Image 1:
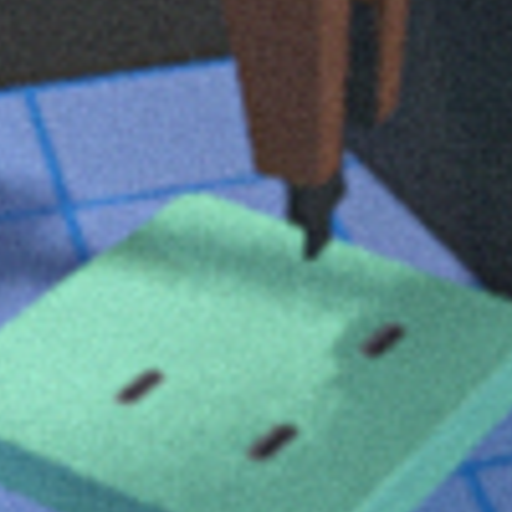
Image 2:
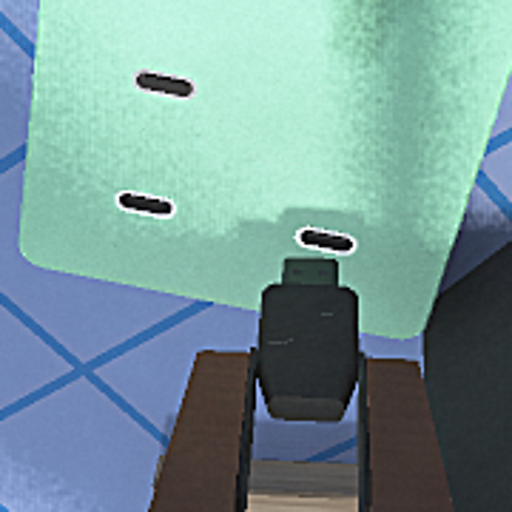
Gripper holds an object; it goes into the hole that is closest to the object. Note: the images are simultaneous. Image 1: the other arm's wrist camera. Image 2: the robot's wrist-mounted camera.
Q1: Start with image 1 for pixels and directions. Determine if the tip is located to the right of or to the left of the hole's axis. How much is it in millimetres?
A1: left, 10.1 mm
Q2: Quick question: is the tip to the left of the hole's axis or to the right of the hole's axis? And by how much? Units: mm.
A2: left, 10.1 mm
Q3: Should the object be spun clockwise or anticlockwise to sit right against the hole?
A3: clockwise
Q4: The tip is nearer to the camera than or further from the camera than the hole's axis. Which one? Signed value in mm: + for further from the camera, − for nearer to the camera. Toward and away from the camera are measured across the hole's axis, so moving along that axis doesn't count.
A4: +2.6
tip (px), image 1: x=317, y=250
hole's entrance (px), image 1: x=382, y=340
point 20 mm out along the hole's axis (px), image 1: x=383, y=233
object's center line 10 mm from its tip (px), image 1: x=315, y=193
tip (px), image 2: x=311, y=262
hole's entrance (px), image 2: x=326, y=240
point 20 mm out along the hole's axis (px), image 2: x=318, y=339
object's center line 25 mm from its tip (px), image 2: x=306, y=407
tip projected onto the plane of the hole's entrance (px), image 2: x=317, y=191
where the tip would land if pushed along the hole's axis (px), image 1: x=318, y=331
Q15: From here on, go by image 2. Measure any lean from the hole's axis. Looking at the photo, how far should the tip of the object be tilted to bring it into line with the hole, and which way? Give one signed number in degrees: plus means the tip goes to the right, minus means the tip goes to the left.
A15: 2°
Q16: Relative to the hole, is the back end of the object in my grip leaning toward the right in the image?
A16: Yes
